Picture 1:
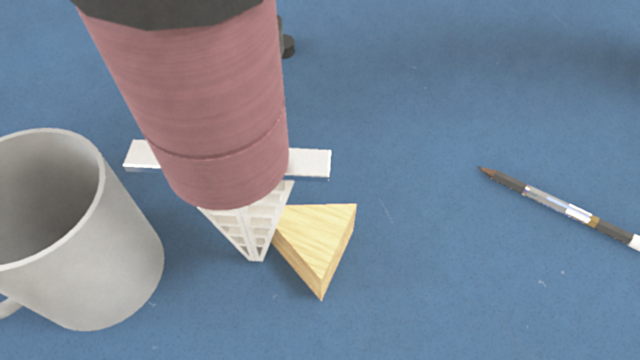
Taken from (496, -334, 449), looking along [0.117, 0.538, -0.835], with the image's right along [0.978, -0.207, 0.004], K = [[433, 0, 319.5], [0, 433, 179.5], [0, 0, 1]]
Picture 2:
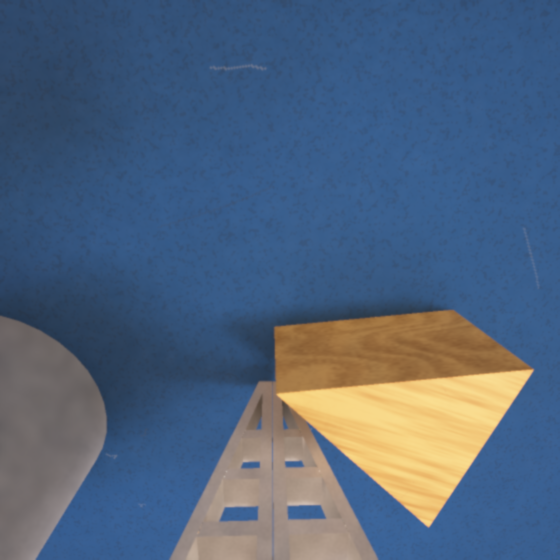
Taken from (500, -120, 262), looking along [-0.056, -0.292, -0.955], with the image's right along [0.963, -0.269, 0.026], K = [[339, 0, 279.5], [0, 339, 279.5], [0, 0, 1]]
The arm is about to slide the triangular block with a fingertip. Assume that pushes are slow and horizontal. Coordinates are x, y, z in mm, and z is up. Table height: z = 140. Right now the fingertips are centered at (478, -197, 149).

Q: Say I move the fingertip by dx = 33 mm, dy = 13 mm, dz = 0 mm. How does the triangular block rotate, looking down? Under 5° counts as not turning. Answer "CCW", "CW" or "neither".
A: CW

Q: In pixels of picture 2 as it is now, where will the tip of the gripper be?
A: (348, 340)

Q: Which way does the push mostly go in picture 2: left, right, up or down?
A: right

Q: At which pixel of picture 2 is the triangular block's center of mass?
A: (389, 390)

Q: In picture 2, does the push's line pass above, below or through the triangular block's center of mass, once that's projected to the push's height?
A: Above it
